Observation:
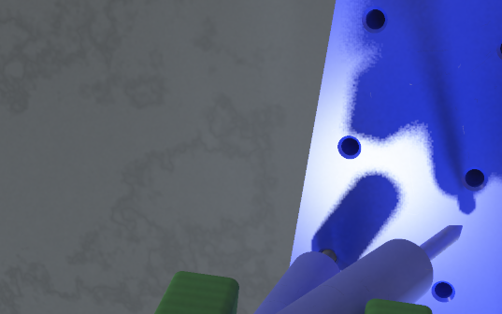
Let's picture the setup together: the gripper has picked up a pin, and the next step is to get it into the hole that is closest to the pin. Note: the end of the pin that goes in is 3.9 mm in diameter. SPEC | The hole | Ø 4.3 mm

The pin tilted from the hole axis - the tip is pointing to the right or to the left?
right
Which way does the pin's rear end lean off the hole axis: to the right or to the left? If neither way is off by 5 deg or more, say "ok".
left
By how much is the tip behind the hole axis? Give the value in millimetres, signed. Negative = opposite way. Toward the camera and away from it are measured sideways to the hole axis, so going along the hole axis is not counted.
10.0
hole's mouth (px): (474, 179)
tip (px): (461, 226)
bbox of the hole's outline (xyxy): [464, 170, 484, 188]
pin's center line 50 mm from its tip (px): (351, 308)
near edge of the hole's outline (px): (476, 170)
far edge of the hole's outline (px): (472, 187)
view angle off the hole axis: 18 deg
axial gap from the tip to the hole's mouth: 4.7 mm
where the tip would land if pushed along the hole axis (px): (463, 219)
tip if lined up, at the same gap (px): (472, 185)
